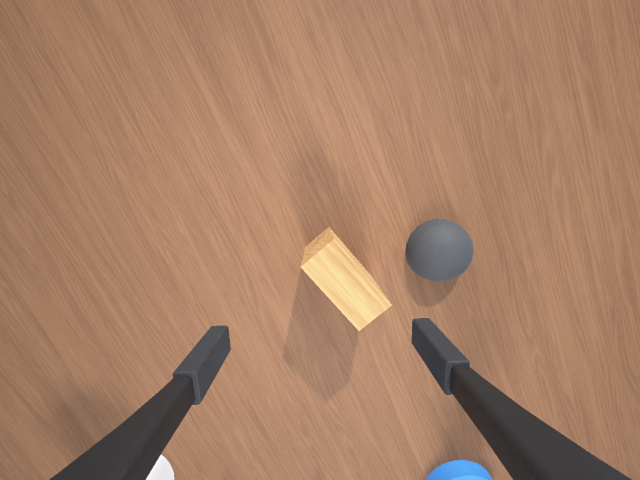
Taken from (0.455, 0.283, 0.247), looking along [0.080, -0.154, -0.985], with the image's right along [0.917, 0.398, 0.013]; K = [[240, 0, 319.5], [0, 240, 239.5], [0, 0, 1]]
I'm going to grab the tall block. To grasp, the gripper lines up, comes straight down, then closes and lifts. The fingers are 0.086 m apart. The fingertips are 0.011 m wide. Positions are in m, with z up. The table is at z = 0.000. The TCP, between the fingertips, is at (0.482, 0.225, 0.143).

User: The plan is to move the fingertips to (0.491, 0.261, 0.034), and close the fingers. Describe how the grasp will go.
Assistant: It slips out as the fingers close.

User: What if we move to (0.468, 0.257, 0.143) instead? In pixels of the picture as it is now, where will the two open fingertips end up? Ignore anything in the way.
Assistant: (224, 266) and (416, 259)

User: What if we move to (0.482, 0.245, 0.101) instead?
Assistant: (264, 273) and (399, 268)

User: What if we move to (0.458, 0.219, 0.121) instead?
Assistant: (198, 308) and (352, 302)

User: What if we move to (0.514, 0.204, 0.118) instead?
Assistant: (283, 362) and (426, 357)
